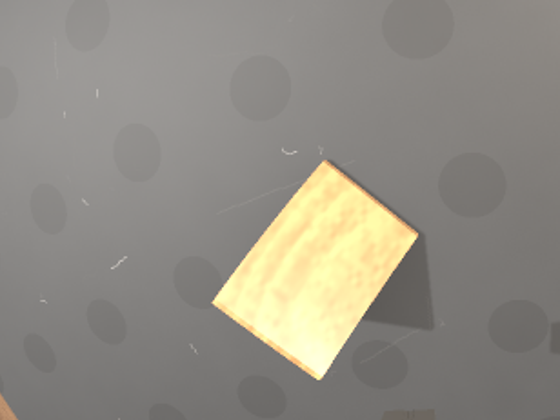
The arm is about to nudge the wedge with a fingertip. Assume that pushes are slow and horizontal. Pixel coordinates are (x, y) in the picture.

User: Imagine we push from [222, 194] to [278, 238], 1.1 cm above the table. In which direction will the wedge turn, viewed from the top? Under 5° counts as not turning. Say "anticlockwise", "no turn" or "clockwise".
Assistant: no turn
